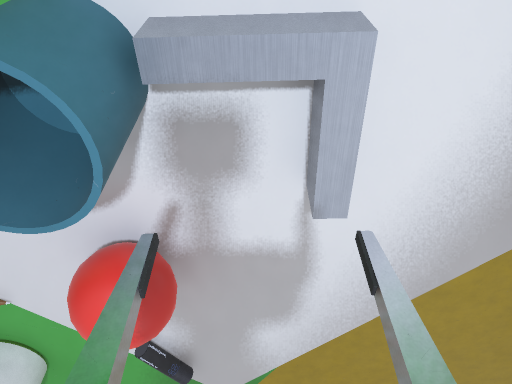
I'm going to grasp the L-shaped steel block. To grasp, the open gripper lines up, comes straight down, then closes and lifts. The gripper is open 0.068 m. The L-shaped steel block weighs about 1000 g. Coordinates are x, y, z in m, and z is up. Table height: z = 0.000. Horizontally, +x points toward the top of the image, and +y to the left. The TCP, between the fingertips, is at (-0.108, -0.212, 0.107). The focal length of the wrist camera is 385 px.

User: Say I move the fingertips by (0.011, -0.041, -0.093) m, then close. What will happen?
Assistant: It's held firmly, and lifts cleanly.
